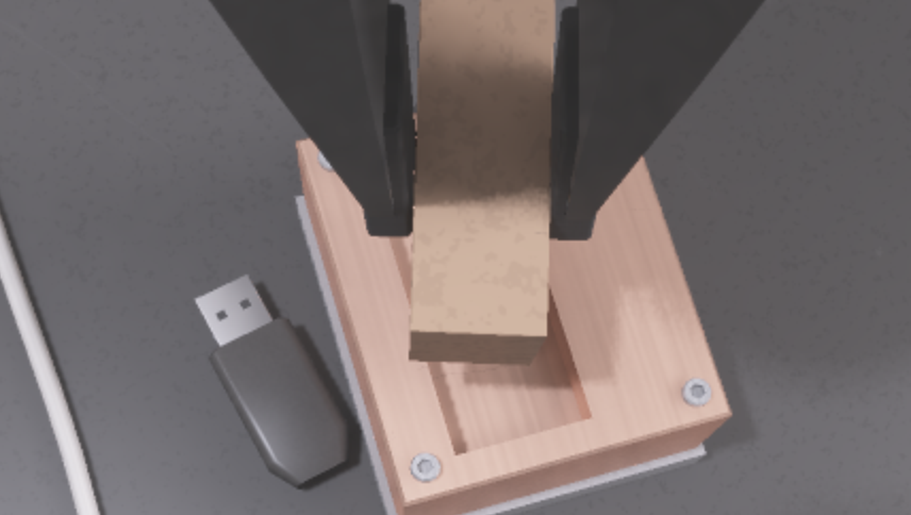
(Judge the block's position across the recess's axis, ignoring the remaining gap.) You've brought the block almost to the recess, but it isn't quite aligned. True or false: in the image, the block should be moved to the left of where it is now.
False
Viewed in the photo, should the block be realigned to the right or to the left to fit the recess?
Right
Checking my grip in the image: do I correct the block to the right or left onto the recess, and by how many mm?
Right, 2.8 mm
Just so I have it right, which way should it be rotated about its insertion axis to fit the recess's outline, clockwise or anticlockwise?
Anticlockwise
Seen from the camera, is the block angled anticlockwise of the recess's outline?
No
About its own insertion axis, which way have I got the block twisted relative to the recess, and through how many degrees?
Clockwise, through 18 degrees.
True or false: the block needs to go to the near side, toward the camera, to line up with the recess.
True
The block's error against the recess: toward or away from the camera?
Away
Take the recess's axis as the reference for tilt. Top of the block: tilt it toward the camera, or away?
Away
